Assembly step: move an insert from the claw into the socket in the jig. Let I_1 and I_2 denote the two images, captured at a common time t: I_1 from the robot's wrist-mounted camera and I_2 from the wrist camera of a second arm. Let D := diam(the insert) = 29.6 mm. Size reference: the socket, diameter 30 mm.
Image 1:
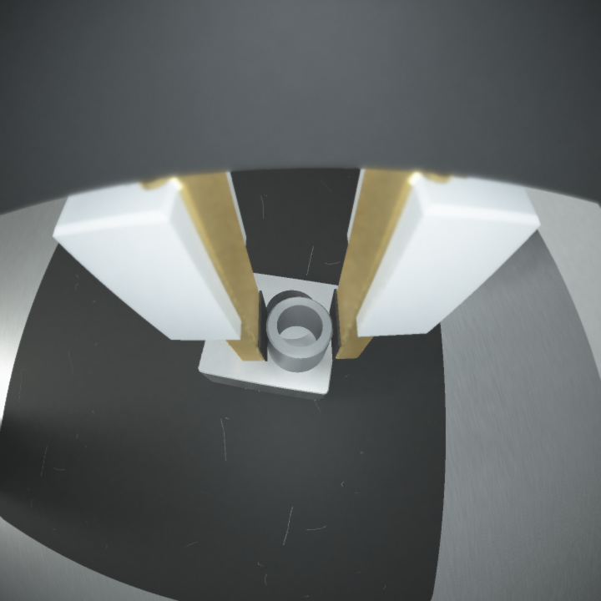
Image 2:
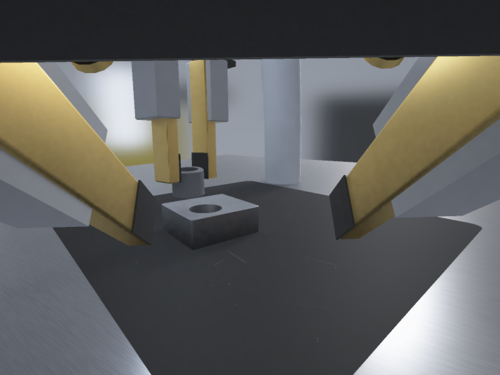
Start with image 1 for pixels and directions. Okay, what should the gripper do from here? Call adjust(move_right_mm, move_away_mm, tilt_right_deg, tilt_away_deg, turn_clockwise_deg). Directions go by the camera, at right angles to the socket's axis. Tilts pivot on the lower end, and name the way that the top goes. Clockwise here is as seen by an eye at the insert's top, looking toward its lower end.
adjust(-3.1, 21.5, -2, -3, 0)
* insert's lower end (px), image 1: (296, 344)
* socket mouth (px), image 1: (291, 313)
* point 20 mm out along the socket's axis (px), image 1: (292, 298)
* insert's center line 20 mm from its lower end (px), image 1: (299, 328)
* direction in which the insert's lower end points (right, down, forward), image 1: [-0.08, 0.48, 0.87]
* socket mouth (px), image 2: (205, 208)
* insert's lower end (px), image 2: (188, 193)
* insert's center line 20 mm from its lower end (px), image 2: (187, 172)
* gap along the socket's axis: 11.1 mm
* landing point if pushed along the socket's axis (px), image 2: (189, 204)
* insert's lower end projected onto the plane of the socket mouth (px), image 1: (296, 350)
